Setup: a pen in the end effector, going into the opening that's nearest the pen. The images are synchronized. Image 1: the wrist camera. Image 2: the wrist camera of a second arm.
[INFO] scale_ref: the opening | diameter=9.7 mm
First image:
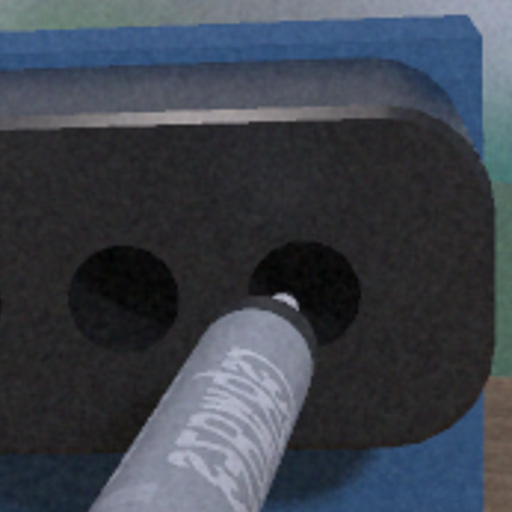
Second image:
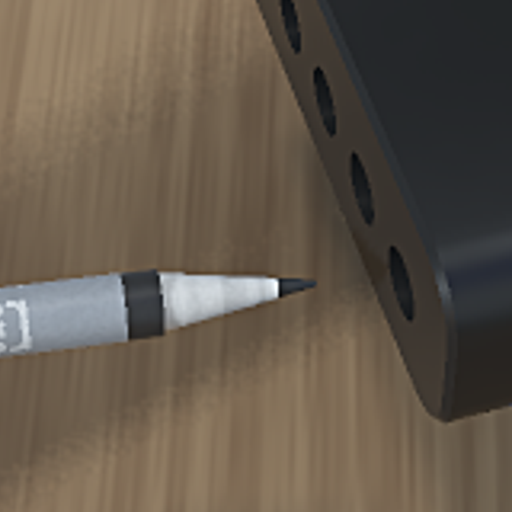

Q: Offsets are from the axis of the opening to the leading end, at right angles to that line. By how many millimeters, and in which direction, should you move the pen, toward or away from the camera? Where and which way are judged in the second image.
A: 1 mm away from the camera
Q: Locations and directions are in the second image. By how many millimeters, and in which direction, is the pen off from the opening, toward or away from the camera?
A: 1 mm toward the camera
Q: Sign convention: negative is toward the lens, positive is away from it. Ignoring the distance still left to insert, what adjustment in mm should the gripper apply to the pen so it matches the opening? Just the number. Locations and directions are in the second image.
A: 1
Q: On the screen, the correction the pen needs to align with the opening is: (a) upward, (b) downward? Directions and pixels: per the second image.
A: (b) downward
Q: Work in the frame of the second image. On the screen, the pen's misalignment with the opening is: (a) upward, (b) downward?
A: (a) upward
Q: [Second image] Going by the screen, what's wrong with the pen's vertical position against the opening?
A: It's high
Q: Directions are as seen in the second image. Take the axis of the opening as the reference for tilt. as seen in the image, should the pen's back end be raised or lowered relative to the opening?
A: it should be lowered.
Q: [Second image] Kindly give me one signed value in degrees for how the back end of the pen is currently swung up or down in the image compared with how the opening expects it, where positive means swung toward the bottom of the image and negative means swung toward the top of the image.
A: -6.6°
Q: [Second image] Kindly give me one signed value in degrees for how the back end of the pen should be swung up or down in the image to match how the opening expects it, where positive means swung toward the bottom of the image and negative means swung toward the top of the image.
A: +6.6°
